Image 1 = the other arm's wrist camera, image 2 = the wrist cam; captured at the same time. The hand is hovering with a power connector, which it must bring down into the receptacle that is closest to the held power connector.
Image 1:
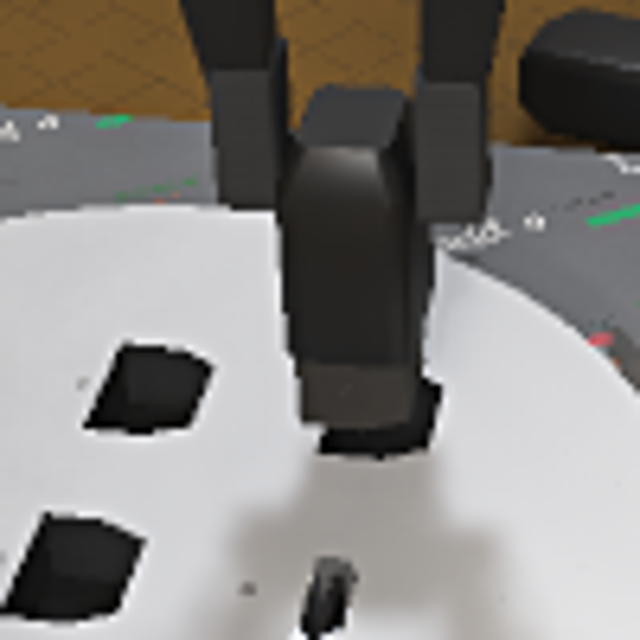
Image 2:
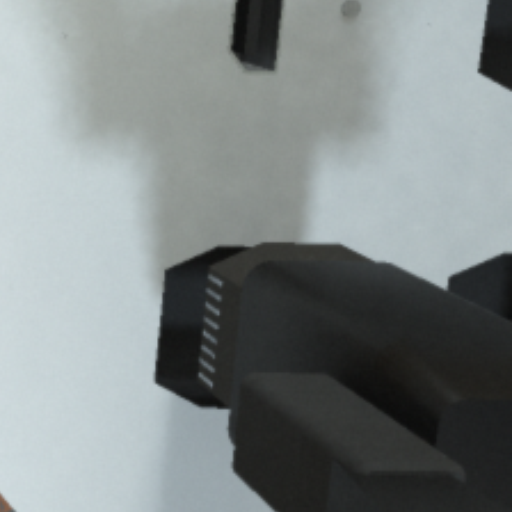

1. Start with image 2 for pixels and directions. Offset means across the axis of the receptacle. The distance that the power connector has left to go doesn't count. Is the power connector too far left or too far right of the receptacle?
right
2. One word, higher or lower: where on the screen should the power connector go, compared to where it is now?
lower
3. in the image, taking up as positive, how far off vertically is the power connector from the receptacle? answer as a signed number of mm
+2.5 mm
